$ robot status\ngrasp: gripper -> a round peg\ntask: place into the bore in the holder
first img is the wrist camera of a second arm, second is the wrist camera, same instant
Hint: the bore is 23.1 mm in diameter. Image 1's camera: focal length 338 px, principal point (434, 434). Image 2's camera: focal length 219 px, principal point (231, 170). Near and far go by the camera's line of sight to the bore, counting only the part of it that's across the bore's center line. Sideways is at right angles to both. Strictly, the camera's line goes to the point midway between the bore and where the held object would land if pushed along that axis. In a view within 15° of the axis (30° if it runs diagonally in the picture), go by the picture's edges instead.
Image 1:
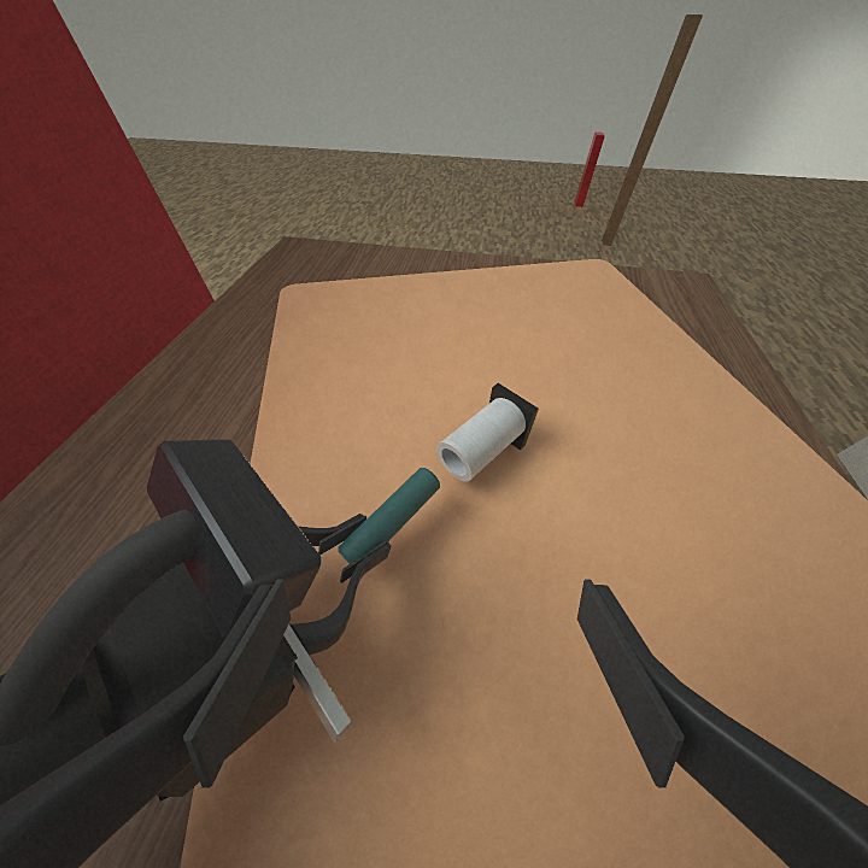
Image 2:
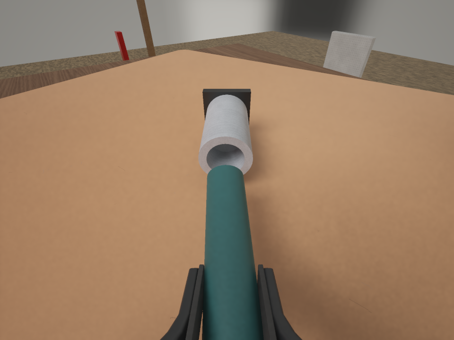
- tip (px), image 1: (431, 476)
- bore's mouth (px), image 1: (453, 462)
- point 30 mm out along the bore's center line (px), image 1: (421, 489)
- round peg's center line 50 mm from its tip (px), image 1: (373, 534)
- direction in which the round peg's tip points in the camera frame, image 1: [0.67, -0.63, 0.39]
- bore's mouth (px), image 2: (225, 159)
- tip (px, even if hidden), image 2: (225, 175)
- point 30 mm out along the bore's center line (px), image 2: (224, 196)
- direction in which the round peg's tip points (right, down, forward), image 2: [-0.05, -0.71, 0.70]
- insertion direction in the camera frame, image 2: [0.00, -0.65, 0.76]
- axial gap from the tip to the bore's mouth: 21.7 mm
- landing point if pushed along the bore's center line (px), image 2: (225, 150)
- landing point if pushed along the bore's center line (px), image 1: (454, 456)
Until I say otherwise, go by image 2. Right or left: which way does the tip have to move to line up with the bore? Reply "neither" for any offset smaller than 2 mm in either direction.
neither
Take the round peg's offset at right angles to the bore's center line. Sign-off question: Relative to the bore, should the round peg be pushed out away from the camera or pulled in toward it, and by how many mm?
Out away from the camera, 7.0 mm
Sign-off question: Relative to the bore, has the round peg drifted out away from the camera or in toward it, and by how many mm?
In toward the camera, 7.0 mm
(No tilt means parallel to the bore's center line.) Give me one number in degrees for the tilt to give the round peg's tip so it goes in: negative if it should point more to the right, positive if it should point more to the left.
-3.3°
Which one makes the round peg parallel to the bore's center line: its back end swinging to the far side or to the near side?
near side
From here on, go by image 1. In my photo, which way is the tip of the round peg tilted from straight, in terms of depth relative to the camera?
Toward the camera
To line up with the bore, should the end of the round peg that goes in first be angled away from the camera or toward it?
away
